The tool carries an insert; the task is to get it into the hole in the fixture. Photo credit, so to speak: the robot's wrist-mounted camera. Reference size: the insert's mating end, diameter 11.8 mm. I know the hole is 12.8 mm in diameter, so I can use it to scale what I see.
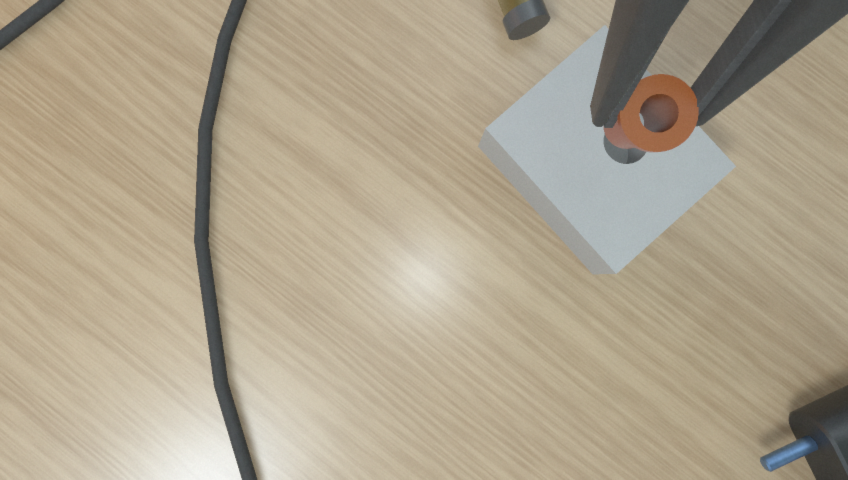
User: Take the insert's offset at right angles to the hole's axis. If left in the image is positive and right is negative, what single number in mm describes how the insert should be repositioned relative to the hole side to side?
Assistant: -6.8 mm
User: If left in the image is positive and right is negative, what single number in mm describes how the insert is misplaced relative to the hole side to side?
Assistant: +6.8 mm
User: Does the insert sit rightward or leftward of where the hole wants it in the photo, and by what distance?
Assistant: Leftward, 6.8 mm
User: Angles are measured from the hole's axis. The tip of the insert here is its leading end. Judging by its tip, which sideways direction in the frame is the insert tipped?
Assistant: Right
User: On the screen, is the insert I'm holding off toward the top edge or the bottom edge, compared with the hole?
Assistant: bottom
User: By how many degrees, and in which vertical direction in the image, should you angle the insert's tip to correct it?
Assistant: 10° down
